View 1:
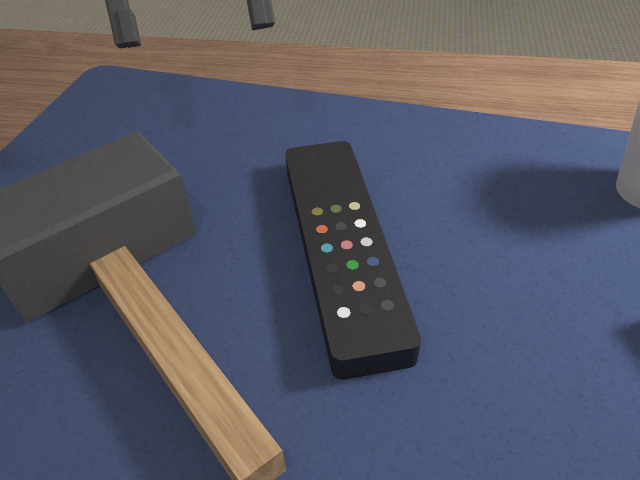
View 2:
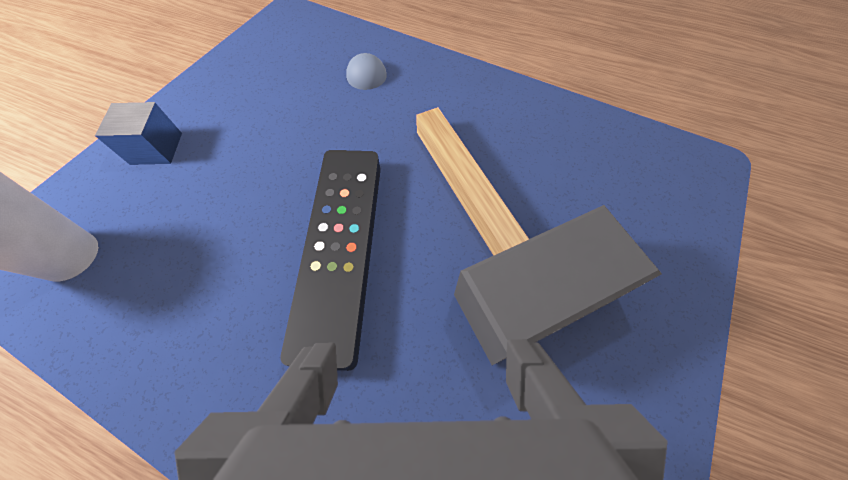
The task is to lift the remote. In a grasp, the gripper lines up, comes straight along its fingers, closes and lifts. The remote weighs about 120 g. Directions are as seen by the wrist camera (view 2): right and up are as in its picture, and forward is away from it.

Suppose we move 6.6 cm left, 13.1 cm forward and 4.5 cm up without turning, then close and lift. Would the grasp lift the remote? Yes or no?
Yes
